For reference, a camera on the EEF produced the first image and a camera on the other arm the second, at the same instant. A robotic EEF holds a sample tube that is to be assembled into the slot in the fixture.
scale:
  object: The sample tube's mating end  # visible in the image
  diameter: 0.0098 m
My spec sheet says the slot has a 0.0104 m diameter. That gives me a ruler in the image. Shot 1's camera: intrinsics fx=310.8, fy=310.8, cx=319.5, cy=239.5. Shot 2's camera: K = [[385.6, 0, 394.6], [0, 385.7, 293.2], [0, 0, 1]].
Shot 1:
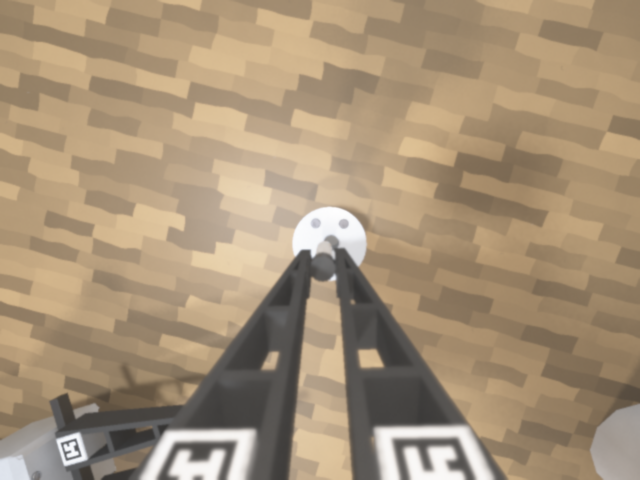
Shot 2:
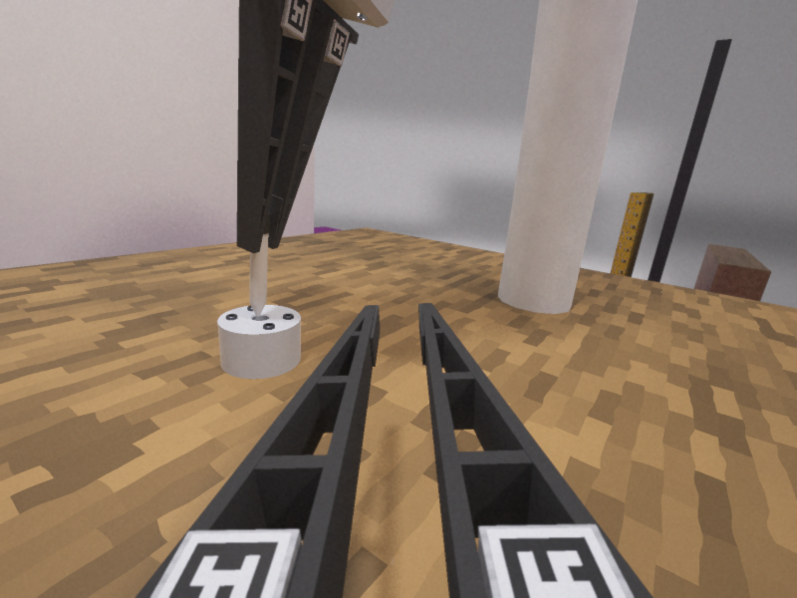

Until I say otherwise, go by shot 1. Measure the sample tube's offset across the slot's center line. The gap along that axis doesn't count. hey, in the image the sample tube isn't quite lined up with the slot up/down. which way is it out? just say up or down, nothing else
down
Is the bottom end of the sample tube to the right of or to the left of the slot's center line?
left
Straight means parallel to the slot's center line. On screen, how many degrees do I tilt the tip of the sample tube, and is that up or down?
2°, down
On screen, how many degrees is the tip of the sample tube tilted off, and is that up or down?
2°, up
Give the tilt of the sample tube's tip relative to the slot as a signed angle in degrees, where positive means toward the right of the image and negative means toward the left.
-2°
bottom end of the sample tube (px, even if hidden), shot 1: (324, 246)
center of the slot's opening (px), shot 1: (331, 243)
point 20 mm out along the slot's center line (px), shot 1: (330, 247)
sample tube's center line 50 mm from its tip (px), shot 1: (323, 263)
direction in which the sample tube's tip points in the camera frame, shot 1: [0.03, -0.15, 0.99]
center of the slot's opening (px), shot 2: (260, 317)
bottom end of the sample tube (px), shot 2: (257, 315)
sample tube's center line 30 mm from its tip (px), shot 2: (258, 268)
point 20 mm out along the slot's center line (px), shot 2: (259, 286)
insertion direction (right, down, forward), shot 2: [-0.07, 0.95, 0.31]
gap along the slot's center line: 3 mm
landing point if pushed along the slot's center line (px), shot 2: (257, 320)
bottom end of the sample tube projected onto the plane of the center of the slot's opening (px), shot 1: (324, 245)
